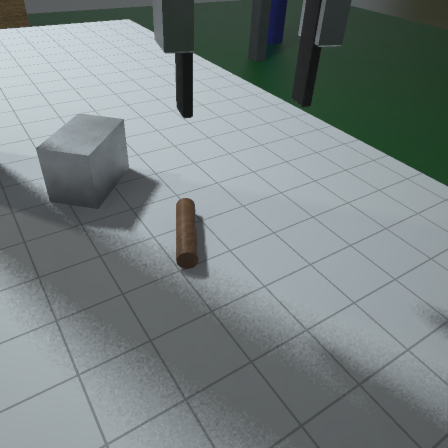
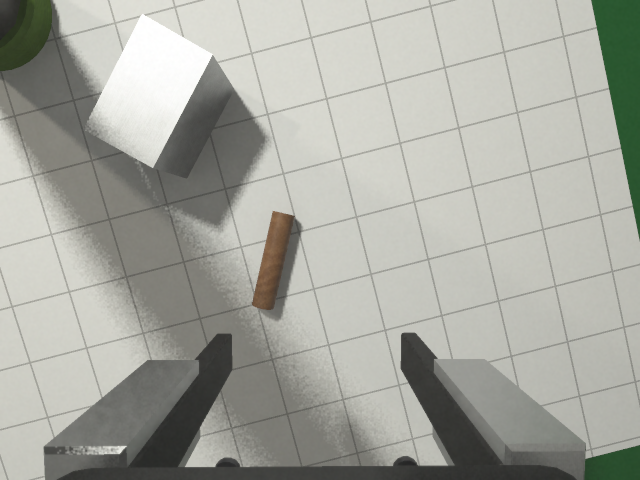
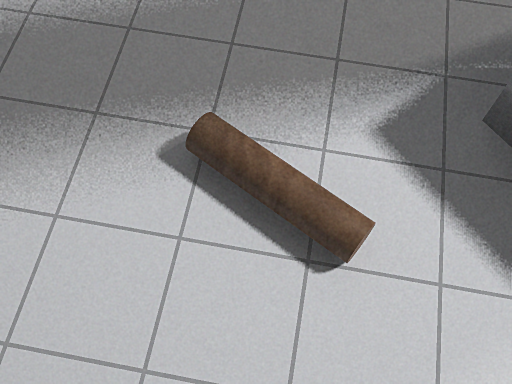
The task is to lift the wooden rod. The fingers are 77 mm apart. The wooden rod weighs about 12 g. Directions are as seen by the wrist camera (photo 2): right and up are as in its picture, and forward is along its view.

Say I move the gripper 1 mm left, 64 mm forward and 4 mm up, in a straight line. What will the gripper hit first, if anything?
Nothing

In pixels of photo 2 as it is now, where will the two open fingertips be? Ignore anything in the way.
[257, 312] and [376, 312]

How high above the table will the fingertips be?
66 mm

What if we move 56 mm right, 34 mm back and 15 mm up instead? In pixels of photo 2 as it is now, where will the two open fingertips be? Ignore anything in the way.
[364, 339] and [576, 338]

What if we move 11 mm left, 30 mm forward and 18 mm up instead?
[226, 300] and [366, 300]
